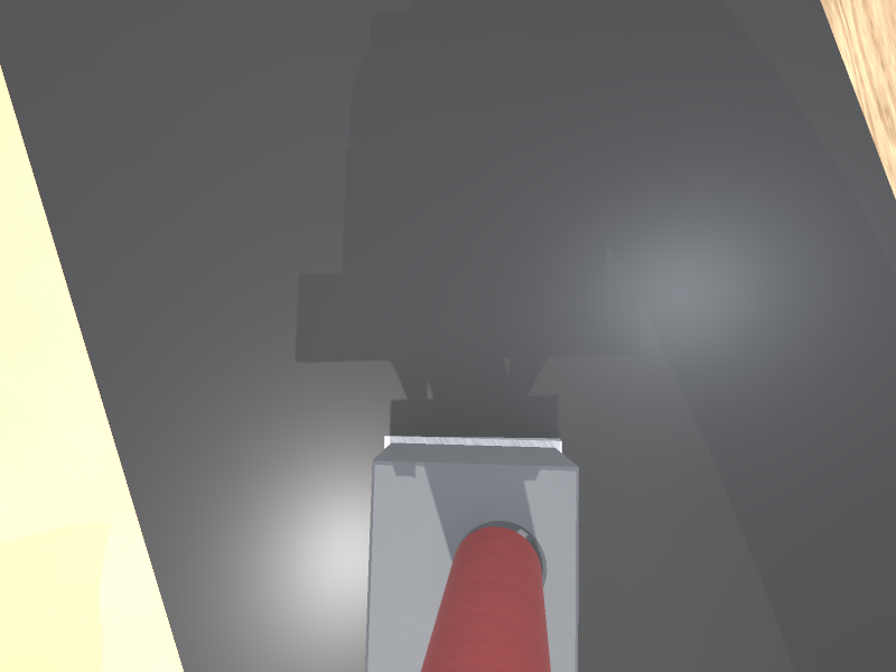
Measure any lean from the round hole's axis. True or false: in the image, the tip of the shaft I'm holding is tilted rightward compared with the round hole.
True
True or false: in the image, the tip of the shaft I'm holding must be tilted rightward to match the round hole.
False
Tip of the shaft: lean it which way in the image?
Left
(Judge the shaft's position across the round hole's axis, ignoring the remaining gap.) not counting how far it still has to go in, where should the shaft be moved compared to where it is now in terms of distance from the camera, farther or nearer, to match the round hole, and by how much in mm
farther, 1.2 mm
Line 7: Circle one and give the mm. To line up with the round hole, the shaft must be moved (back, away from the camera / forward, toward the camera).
Back, away from the camera, 1.2 mm
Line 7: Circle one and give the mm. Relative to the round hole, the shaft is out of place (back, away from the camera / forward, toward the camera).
Forward, toward the camera, 1.2 mm
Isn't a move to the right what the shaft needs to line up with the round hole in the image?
Yes
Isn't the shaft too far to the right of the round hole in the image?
No
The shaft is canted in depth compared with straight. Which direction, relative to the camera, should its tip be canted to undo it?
Away from the camera
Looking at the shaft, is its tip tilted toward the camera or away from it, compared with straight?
toward
